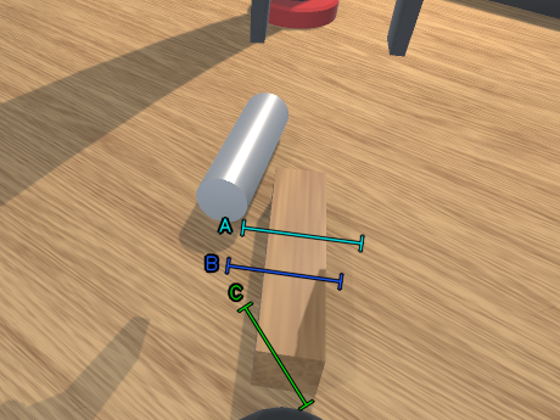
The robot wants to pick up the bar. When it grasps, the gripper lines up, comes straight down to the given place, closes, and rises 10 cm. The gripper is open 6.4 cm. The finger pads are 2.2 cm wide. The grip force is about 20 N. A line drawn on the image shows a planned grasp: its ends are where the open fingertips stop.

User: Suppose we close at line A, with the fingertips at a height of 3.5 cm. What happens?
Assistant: The fingers miss it, and close on air.
